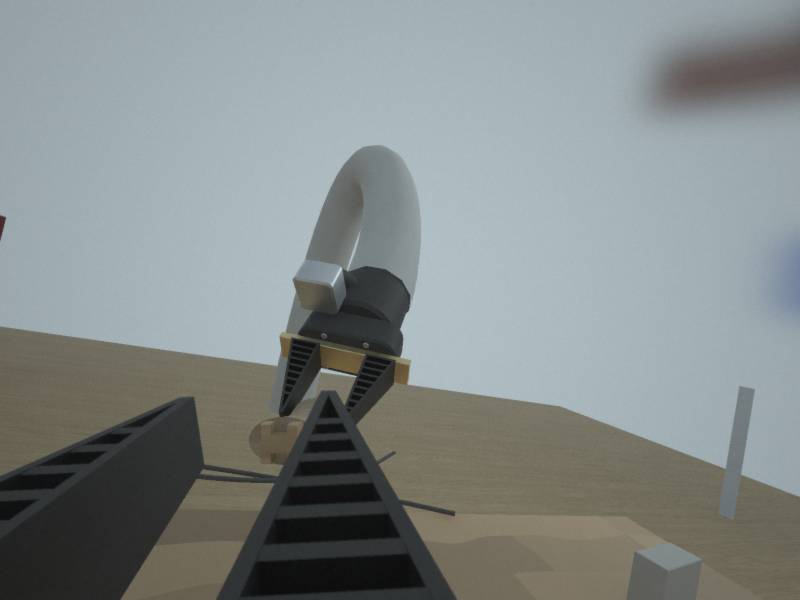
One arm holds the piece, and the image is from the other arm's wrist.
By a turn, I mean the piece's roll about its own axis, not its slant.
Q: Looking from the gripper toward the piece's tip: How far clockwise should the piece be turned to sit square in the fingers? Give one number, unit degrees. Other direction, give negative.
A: -12
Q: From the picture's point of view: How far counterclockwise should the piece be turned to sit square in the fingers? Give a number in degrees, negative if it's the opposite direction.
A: -12
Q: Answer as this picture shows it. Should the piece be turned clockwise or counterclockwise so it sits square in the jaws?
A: clockwise
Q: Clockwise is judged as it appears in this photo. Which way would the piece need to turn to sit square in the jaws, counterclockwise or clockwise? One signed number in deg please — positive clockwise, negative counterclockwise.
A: 12
